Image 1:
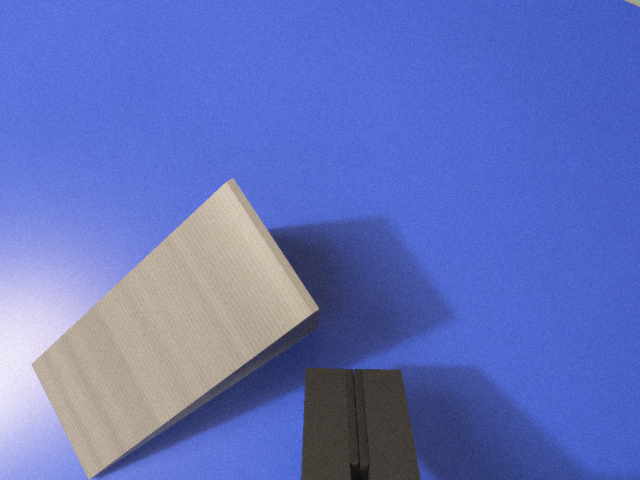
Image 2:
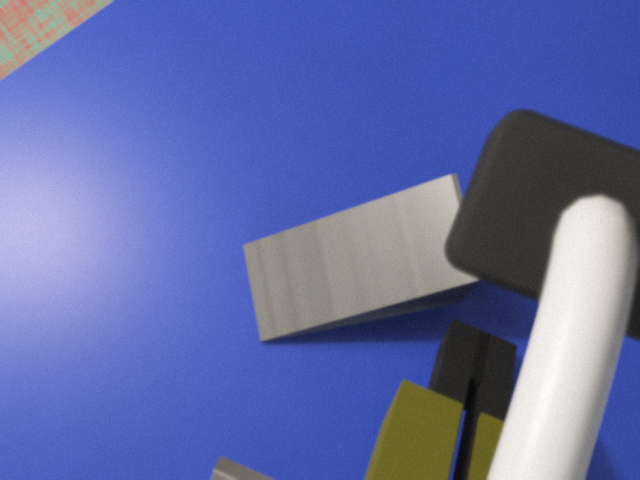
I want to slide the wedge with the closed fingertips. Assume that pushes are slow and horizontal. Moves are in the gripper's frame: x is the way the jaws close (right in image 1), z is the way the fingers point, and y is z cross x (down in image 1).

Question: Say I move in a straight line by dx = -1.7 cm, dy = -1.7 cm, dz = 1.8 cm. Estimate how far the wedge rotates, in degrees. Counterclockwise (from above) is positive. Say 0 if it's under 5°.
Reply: 21
